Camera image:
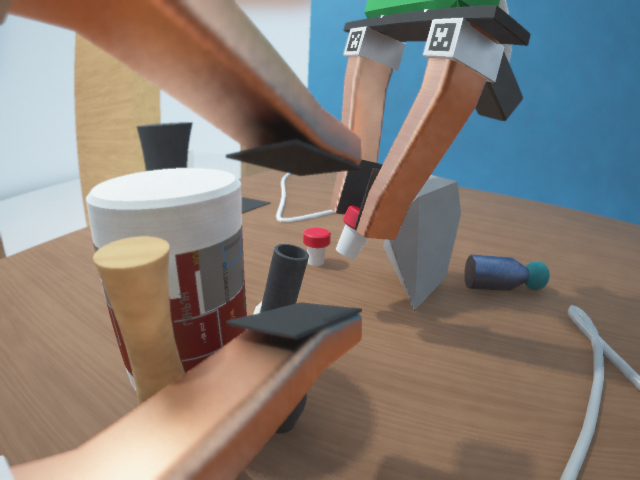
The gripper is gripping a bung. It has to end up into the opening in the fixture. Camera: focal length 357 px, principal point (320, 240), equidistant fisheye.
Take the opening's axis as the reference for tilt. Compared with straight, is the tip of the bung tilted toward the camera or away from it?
The tip is tilted 6.6° toward the camera.

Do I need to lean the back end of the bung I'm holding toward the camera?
Yes.

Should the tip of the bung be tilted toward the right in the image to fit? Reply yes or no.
yes

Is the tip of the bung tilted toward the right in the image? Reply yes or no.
no

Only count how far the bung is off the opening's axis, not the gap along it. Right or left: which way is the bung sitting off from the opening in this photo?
right

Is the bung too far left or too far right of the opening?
right

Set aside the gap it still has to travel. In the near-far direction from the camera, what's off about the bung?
It's too far from the camera.

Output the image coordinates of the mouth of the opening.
(291, 251)

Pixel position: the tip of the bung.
(345, 253)

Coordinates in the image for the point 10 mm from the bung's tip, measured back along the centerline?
(354, 236)

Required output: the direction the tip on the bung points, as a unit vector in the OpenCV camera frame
[-0.43, 0.87, 0.24]

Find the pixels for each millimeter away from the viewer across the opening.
0.8

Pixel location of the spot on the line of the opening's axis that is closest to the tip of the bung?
(292, 248)

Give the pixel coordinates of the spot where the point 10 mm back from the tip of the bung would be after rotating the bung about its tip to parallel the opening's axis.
(351, 236)

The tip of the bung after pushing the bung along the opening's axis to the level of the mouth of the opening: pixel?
(345, 255)
